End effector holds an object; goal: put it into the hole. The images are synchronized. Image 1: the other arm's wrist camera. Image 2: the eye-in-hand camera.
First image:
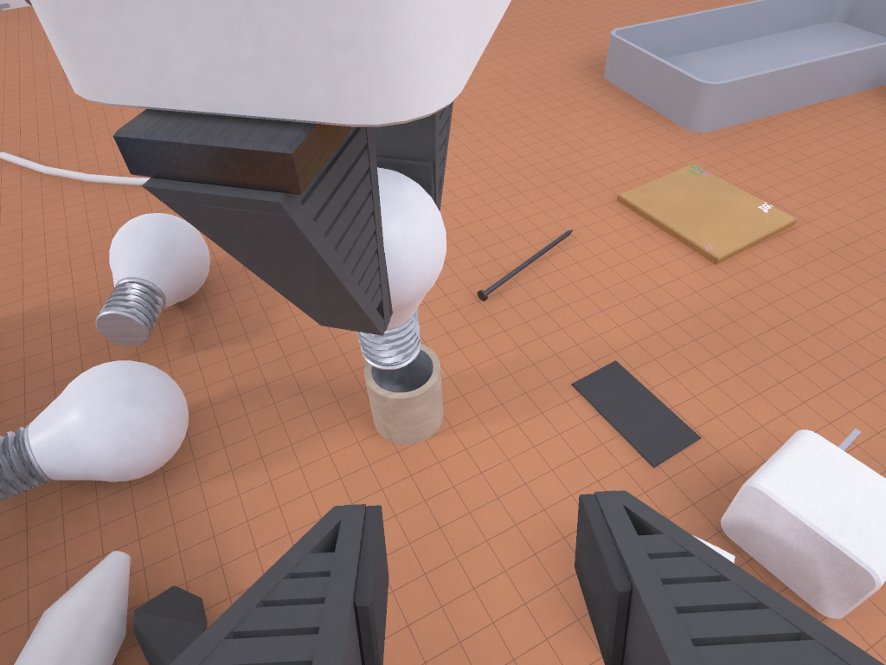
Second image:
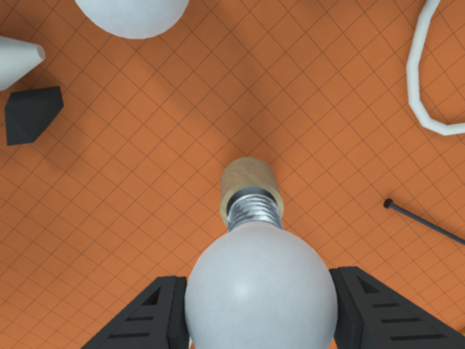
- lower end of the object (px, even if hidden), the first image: (391, 347)
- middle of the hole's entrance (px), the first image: (402, 368)
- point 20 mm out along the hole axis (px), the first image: (395, 318)
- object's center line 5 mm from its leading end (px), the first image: (389, 336)
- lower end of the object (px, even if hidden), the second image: (254, 215)
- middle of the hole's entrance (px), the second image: (252, 210)
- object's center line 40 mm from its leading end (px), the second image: (260, 310)
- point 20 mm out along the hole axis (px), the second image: (257, 244)
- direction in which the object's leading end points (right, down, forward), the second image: [0.01, -0.40, 0.91]
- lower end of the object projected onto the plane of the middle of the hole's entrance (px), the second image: (252, 203)
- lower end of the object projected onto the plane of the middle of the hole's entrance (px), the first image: (394, 366)

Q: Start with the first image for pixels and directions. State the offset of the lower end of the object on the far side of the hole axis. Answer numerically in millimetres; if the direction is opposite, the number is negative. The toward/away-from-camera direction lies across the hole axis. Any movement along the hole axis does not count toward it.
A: 1.1

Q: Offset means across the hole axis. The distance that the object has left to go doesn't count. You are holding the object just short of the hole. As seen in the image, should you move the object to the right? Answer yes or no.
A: Yes

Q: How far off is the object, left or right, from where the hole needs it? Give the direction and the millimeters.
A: 2.3 mm left

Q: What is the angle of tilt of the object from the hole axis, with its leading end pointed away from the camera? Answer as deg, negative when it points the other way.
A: 3

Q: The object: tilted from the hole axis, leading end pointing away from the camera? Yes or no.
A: yes

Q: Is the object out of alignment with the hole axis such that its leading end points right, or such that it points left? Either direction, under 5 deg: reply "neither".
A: neither

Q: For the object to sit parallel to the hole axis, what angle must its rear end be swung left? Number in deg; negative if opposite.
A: -1
